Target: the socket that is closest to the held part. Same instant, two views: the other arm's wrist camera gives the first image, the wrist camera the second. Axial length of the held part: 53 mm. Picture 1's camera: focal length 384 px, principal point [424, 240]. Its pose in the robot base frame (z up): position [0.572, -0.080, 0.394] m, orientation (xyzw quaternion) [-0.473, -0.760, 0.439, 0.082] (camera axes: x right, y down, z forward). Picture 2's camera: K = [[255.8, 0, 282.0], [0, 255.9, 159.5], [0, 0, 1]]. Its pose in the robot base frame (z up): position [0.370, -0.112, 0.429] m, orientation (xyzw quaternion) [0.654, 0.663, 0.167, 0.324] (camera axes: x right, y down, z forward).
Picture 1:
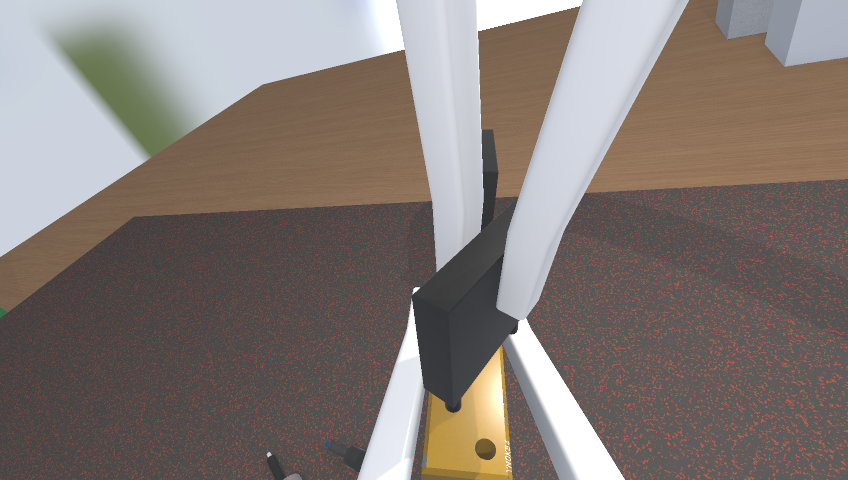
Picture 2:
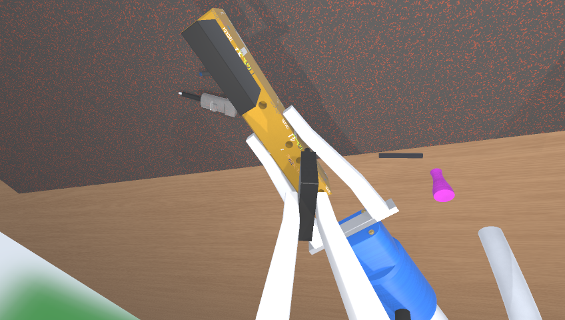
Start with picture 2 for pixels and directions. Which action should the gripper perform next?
Tilt the held part's tail end 3 deg right, pivoting on its leading end. Turn it 33 deg counterclockwise, as seen from its tail end. Move the held part 3.2 mm right and 8.5 mm away from the camera. Then guide it straight in.
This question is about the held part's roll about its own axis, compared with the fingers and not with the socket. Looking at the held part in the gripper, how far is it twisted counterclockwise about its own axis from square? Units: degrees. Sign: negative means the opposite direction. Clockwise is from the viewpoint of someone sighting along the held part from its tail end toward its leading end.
0
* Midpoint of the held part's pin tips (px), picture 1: [484, 364]
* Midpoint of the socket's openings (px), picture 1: [483, 391]
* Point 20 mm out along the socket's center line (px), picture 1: [489, 353]
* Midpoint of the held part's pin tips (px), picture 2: [305, 170]
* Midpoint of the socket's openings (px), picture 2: [310, 176]
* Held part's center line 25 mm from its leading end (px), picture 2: [306, 188]
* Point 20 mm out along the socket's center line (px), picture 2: [312, 190]
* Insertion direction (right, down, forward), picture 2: [0.01, -0.49, 0.87]
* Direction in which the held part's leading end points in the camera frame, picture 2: [0.06, -0.52, 0.85]
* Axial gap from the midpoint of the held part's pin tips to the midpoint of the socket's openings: 1.7 mm
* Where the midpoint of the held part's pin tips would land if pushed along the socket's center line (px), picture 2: [305, 169]
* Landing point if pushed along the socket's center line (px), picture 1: [483, 367]
